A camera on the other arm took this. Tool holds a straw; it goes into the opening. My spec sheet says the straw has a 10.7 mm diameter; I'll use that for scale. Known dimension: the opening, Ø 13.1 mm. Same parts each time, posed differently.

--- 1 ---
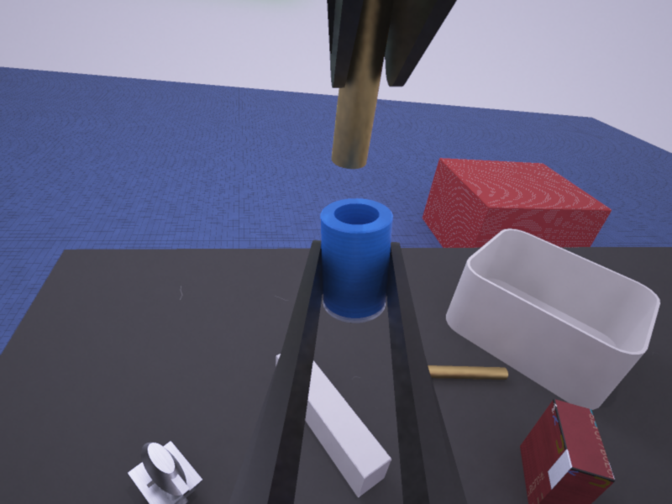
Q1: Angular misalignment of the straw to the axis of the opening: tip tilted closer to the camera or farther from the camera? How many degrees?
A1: farther, 6.1°
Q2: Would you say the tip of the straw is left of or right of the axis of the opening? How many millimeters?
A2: left, 2.6 mm
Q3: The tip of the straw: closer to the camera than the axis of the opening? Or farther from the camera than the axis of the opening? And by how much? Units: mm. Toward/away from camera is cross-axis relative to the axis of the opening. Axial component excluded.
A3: farther, 12.7 mm
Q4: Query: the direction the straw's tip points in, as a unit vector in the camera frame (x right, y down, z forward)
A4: [-0.11, 0.76, 0.64]

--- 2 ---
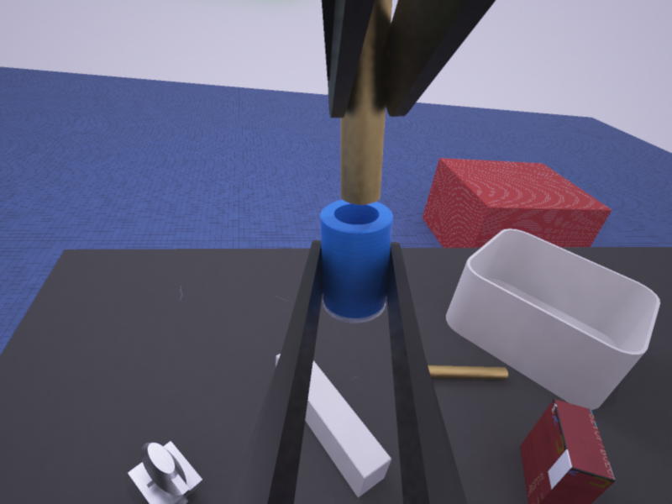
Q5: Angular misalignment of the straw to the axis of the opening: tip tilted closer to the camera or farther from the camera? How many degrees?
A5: 0.0°
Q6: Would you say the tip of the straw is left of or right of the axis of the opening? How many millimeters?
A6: right, 0.9 mm
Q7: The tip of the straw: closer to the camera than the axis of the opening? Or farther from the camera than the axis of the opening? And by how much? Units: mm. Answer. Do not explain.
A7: closer, 4.4 mm
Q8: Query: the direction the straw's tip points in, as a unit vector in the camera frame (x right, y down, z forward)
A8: [0.00, 0.84, 0.55]

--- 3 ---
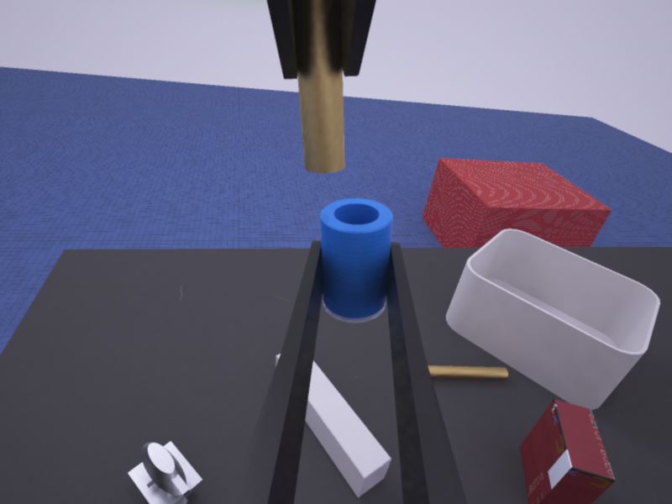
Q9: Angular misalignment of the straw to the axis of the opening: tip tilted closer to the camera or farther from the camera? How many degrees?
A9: closer, 3.0°
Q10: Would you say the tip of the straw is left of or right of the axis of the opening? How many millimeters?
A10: left, 8.9 mm
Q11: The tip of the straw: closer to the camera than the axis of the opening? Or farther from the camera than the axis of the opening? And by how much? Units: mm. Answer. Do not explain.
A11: closer, 2.2 mm
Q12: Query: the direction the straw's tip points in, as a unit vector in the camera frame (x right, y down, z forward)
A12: [0.03, 0.86, 0.50]

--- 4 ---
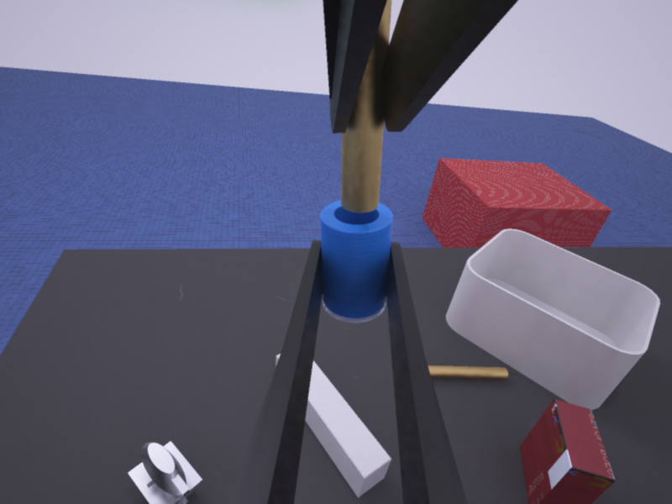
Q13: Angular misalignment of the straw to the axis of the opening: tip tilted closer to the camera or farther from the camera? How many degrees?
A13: 0.0°
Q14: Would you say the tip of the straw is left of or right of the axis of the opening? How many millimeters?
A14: right, 0.8 mm
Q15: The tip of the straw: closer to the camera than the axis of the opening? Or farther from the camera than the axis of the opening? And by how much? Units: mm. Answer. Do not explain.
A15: farther, 0.1 mm
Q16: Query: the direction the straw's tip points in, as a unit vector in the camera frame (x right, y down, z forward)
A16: [0.00, 0.84, 0.55]

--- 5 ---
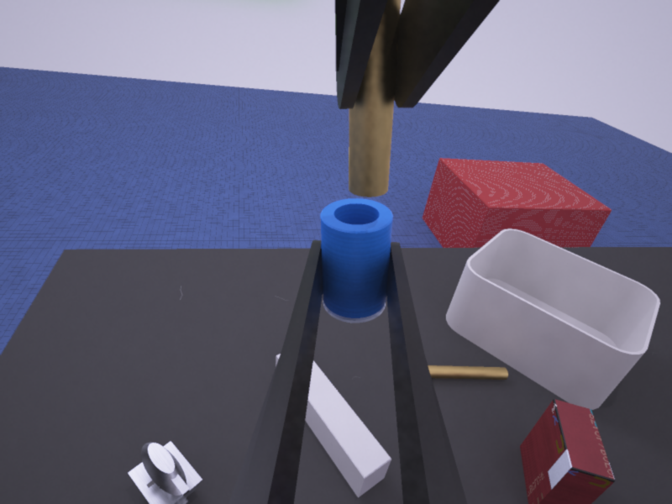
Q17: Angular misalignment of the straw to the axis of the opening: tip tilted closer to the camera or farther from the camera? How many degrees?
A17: farther, 0.1°
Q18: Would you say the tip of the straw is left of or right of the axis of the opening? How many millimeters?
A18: right, 3.0 mm
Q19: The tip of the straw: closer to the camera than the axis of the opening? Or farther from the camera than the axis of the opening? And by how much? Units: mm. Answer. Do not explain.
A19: closer, 3.1 mm
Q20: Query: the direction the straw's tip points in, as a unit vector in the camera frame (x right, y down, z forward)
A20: [0.01, 0.84, 0.55]

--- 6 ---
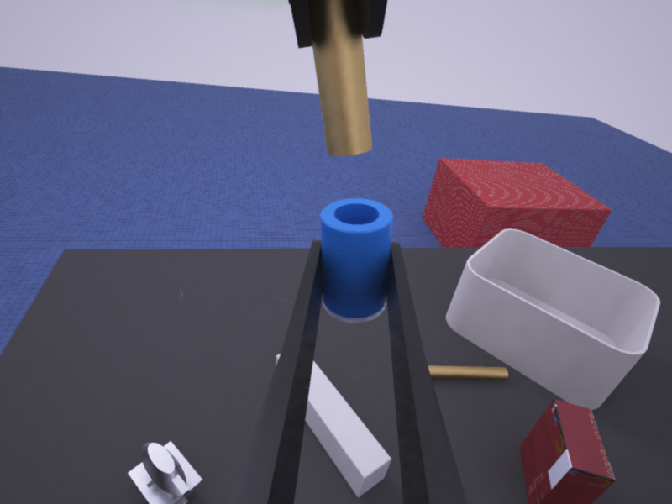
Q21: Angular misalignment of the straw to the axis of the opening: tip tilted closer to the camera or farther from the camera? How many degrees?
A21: closer, 8.2°
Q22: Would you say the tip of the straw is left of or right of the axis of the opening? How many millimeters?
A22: left, 2.2 mm
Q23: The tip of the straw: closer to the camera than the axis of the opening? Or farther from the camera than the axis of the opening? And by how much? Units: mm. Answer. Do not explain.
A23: closer, 11.4 mm
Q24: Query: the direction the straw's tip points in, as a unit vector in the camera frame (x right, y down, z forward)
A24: [0.13, 0.90, 0.42]

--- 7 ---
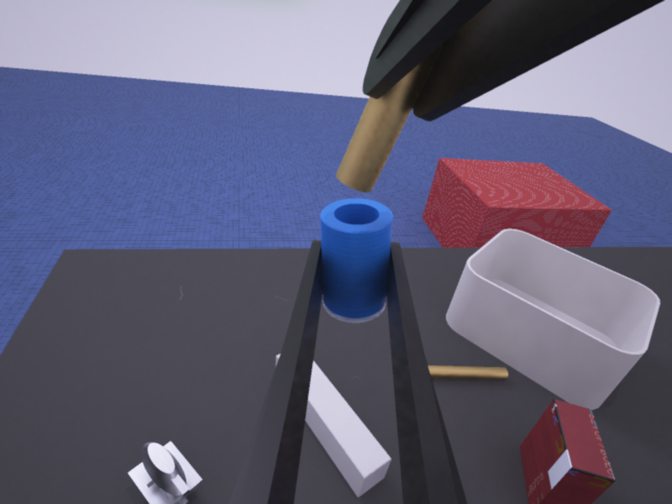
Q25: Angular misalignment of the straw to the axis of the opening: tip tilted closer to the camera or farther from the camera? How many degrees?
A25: closer, 3.2°
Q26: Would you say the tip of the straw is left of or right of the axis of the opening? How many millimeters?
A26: left, 0.9 mm
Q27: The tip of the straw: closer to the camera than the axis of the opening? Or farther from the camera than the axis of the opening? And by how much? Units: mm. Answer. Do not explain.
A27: closer, 1.9 mm
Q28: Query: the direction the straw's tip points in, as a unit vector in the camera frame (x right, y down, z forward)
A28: [-0.38, 0.79, 0.48]

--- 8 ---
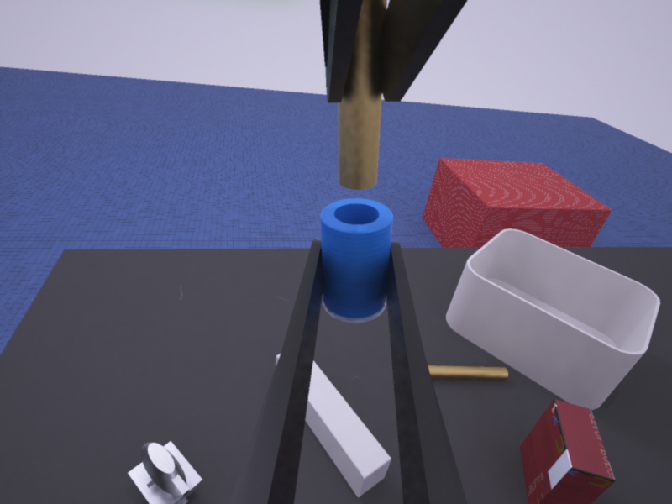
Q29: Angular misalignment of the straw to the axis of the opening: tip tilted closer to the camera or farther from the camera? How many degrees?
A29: 0.0°
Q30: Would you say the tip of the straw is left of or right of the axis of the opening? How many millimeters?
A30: 0.0 mm
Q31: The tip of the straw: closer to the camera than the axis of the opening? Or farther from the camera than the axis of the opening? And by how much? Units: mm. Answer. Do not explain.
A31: 0.0 mm
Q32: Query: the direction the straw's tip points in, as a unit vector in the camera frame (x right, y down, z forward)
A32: [0.00, 0.84, 0.55]
